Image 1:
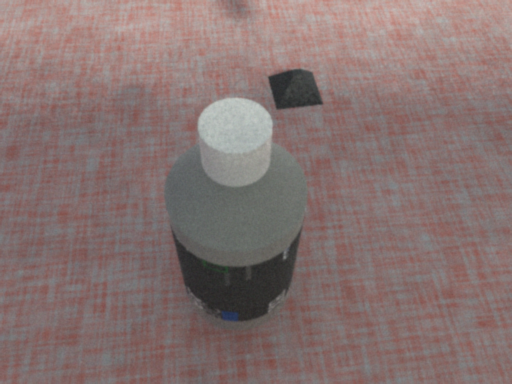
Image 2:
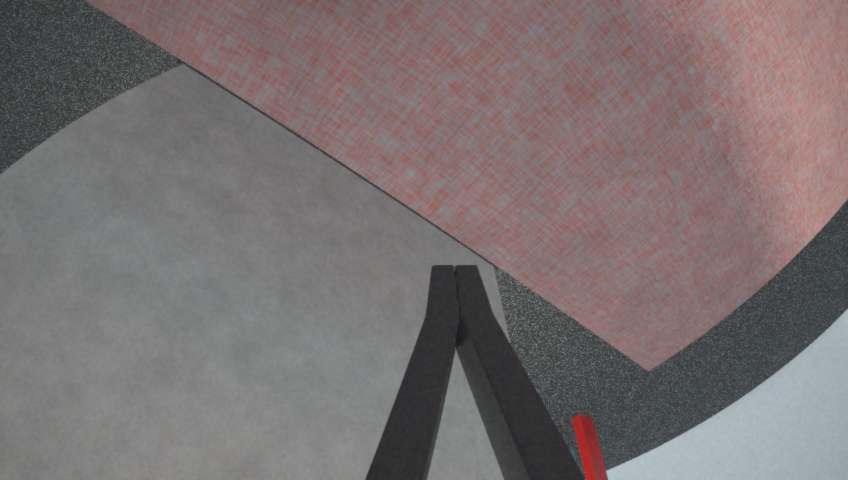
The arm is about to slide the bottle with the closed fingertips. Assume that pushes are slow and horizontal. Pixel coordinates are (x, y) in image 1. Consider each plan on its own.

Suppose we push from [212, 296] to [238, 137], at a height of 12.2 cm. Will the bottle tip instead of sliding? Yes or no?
Yes

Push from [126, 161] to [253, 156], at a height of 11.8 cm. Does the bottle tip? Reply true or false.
true
